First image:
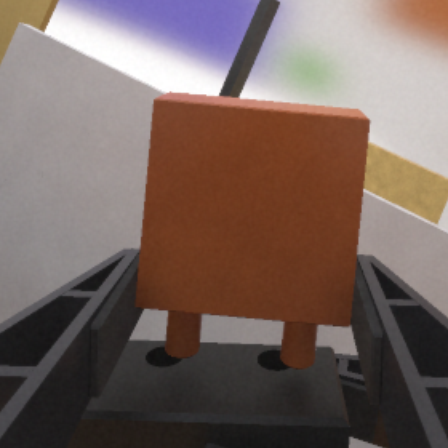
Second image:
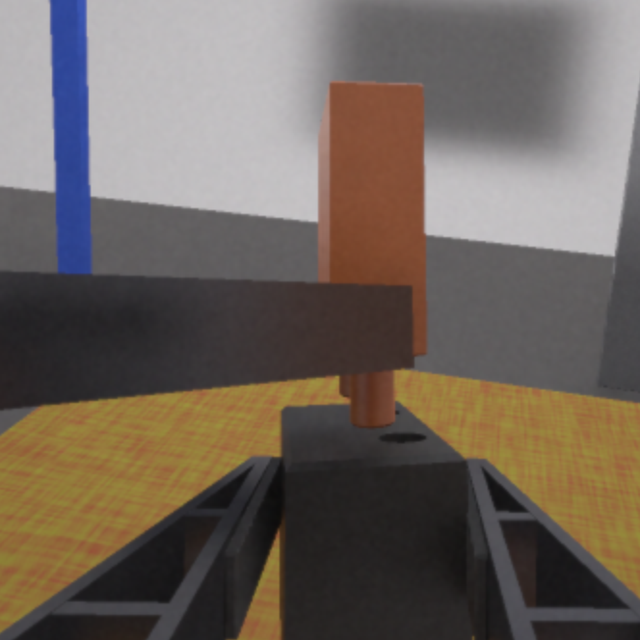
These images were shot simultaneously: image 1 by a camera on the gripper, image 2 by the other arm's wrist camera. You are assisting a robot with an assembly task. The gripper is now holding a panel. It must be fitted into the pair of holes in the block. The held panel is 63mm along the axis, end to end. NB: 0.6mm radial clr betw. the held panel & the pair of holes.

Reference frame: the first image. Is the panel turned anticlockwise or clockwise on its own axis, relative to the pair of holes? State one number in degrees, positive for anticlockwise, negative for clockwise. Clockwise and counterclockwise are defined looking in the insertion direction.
-1
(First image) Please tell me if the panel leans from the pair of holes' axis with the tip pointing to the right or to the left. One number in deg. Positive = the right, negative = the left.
-2
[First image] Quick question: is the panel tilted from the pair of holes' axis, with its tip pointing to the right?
no
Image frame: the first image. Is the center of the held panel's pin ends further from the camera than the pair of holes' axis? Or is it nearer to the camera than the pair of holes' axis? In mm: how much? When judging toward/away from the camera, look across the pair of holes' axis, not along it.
nearer, 6.5 mm
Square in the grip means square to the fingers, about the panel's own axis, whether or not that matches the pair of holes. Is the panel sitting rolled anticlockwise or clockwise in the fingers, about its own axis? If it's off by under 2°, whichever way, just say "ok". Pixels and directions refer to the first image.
ok
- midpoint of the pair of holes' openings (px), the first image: (220, 358)
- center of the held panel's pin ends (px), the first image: (239, 355)
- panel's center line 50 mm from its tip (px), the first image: (258, 156)
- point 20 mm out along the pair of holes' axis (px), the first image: (224, 281)
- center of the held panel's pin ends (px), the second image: (364, 408)
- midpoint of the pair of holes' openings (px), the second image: (390, 424)
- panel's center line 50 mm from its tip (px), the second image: (363, 170)
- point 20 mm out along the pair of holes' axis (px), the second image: (388, 330)
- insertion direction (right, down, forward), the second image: [0.02, 0.99, -0.14]
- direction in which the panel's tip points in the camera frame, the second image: [0.01, 0.99, -0.10]
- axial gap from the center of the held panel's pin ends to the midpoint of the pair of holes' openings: 4.5 mm
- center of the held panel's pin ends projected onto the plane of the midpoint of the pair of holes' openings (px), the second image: (364, 430)
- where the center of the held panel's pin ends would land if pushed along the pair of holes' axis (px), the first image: (238, 373)
